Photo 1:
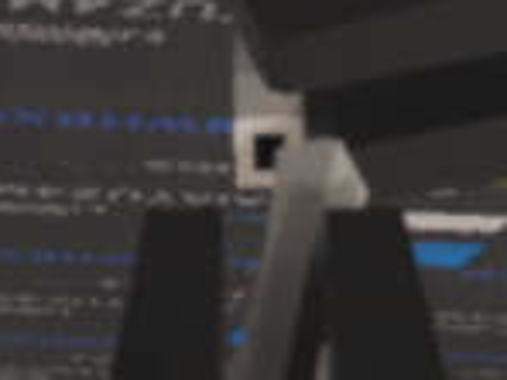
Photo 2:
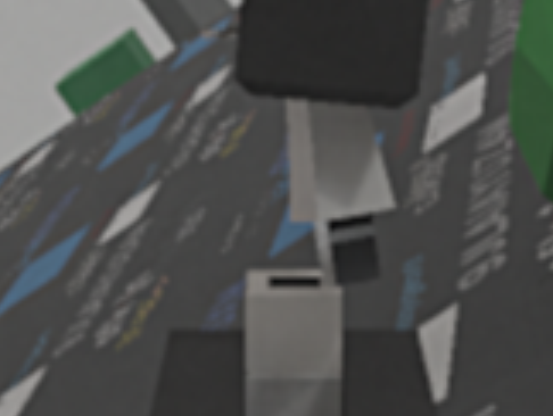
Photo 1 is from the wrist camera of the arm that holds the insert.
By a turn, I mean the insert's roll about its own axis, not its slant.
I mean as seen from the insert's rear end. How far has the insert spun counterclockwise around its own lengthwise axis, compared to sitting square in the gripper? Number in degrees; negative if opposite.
23

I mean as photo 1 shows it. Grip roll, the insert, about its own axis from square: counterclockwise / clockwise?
Counterclockwise

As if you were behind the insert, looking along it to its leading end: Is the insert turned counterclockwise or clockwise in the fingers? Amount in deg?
23 degrees counterclockwise
